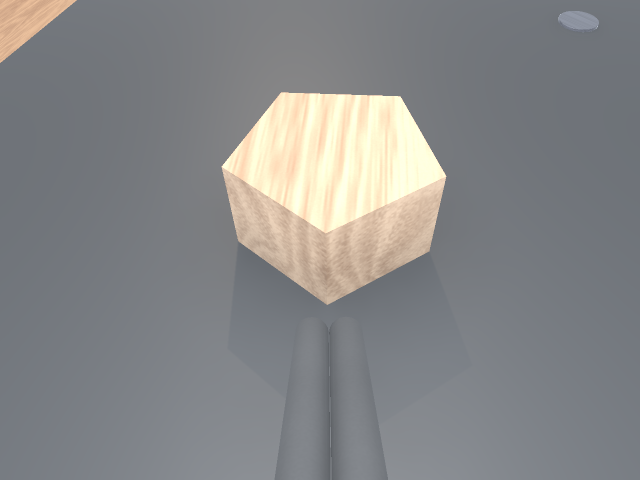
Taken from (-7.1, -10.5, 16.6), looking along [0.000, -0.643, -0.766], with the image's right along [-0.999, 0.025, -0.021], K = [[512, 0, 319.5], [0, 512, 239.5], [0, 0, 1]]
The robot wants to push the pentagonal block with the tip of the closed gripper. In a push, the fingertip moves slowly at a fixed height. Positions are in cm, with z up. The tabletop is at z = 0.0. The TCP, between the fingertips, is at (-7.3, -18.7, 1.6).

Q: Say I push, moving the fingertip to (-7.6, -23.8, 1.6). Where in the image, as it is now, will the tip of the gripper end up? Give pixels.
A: (332, 225)

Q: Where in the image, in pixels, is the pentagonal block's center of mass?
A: (334, 188)

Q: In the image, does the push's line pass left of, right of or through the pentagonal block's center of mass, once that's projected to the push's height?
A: Through it

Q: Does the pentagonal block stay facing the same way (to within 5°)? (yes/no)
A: yes

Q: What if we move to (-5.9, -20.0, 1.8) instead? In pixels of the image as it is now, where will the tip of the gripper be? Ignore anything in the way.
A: (289, 304)

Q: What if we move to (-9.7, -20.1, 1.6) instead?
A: (397, 304)
